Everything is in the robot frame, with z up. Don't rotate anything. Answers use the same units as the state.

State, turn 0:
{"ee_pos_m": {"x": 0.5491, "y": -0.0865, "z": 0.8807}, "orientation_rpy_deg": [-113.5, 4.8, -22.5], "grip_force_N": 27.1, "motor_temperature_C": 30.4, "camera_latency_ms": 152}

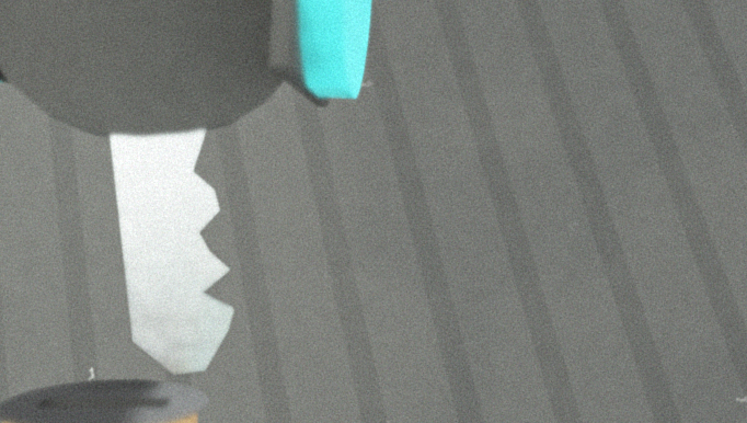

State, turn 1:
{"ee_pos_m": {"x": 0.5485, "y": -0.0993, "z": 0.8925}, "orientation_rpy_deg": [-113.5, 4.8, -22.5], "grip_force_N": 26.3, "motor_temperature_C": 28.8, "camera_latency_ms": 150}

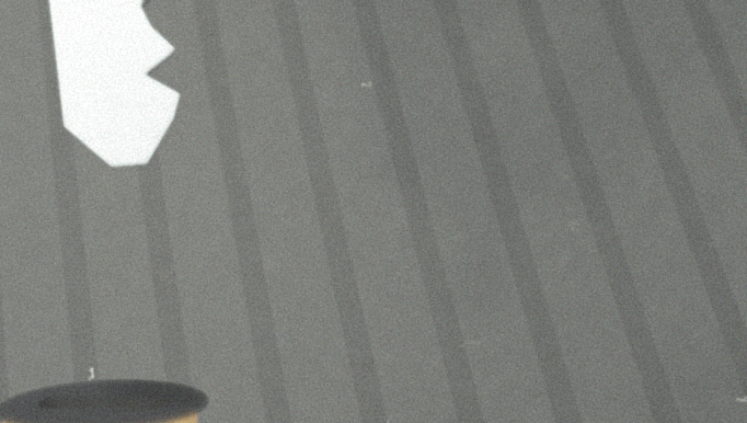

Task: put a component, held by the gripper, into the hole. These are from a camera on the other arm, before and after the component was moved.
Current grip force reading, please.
26.3 N
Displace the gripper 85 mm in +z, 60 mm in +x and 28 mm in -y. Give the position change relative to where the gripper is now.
{"x": 0.0600, "y": -0.0280, "z": 0.0850}
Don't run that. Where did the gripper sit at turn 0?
{"x": 0.5491, "y": -0.0865, "z": 0.8807}
